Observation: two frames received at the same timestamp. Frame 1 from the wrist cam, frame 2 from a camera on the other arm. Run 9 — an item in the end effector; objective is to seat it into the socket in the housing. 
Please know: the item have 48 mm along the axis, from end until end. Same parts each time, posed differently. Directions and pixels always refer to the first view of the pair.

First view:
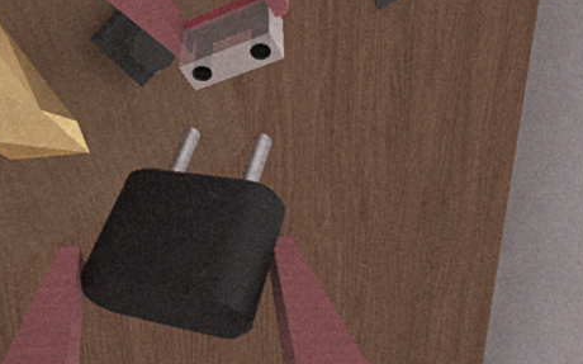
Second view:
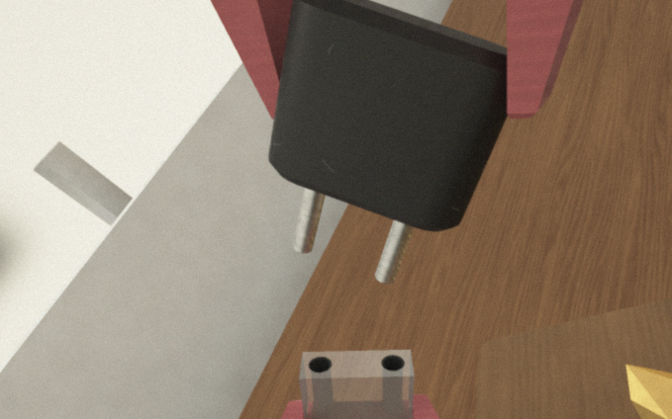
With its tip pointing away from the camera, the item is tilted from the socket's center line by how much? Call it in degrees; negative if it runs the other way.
-6.2
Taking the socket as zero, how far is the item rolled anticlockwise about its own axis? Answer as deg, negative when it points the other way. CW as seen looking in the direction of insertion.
-14.5
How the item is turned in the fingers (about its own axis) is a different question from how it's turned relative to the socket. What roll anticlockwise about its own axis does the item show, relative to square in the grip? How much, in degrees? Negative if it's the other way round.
16.4
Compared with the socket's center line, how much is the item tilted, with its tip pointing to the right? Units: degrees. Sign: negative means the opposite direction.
15.1
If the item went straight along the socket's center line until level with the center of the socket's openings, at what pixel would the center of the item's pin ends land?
[231, 51]
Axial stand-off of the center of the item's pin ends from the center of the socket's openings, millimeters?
32.6 mm

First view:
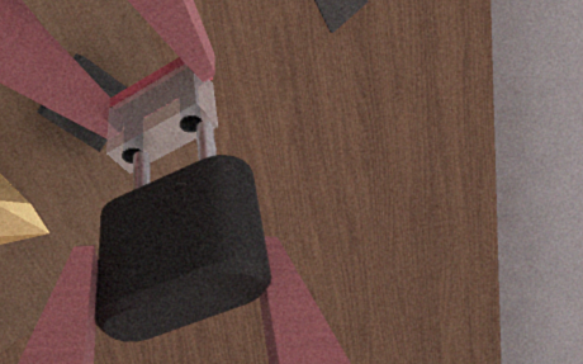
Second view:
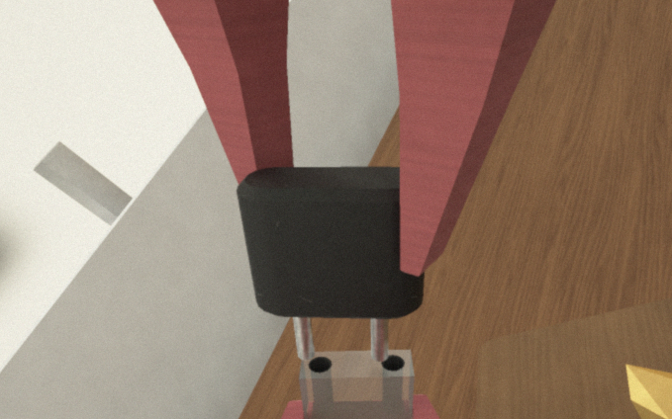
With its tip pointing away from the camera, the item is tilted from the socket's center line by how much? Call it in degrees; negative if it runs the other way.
-0.4
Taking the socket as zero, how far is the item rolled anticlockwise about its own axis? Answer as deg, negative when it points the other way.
-4.2
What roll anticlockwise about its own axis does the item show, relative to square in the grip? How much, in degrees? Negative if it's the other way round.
30.1
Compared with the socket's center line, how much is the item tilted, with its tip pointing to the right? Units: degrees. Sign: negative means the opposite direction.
-0.5
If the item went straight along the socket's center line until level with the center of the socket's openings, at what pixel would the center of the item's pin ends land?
[172, 134]
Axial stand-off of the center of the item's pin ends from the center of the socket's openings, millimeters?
2.6 mm
